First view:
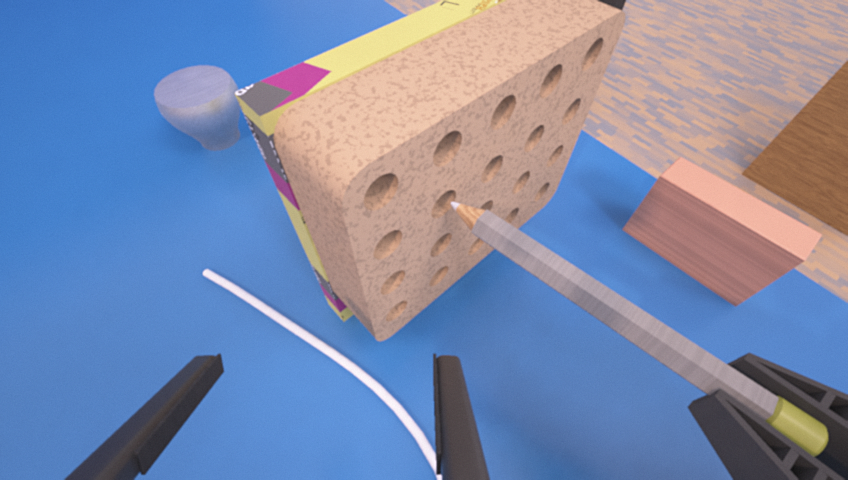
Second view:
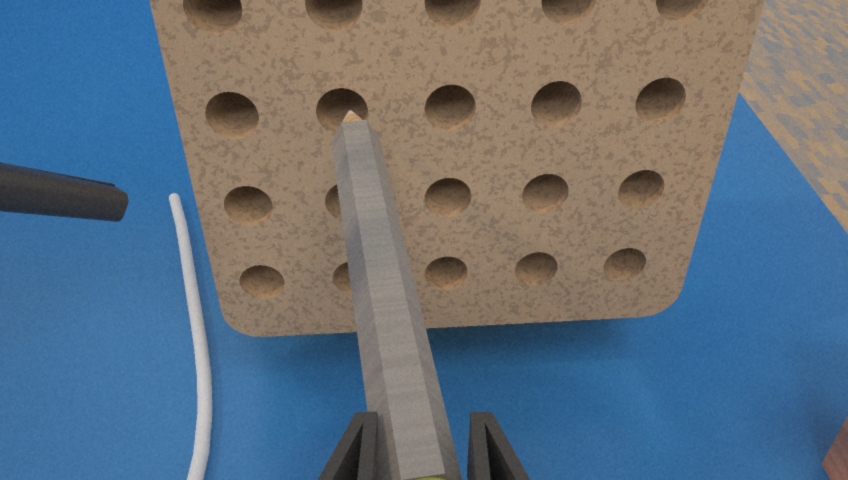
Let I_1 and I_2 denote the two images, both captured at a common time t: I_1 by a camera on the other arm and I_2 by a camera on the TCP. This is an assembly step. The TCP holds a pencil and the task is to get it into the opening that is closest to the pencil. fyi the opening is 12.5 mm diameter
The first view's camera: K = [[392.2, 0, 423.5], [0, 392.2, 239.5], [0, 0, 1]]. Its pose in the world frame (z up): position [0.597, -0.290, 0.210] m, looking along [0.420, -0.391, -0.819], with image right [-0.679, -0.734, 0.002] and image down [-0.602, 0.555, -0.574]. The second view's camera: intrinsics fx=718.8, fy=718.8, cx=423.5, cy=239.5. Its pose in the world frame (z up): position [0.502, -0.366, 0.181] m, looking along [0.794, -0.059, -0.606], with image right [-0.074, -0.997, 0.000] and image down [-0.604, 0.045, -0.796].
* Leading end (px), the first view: (451, 203)
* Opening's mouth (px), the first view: (443, 204)
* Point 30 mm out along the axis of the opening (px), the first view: (507, 255)
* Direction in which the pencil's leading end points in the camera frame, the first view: [-0.74, -0.55, 0.38]
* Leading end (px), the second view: (350, 112)
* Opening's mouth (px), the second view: (342, 112)
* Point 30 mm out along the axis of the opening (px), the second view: (339, 178)
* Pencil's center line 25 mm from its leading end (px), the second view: (360, 167)
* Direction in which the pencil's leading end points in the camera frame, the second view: [-0.17, -0.60, 0.78]
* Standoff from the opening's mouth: 1.8 mm
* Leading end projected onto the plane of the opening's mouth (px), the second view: (350, 109)
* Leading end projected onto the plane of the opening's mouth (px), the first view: (448, 200)

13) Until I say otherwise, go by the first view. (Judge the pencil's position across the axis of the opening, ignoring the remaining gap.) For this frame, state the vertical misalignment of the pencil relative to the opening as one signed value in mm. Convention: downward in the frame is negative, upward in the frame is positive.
+2.1 mm

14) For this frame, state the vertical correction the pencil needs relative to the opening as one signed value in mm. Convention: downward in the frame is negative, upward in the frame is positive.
-2.1 mm

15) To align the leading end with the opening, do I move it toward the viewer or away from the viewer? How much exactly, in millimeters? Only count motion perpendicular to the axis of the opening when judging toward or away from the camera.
0.5 mm toward

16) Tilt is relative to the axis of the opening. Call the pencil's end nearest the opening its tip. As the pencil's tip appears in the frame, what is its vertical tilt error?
Tip tilted down

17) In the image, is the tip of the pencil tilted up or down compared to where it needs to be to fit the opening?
down

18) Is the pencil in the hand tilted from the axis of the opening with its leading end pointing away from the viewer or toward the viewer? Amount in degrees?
3° toward
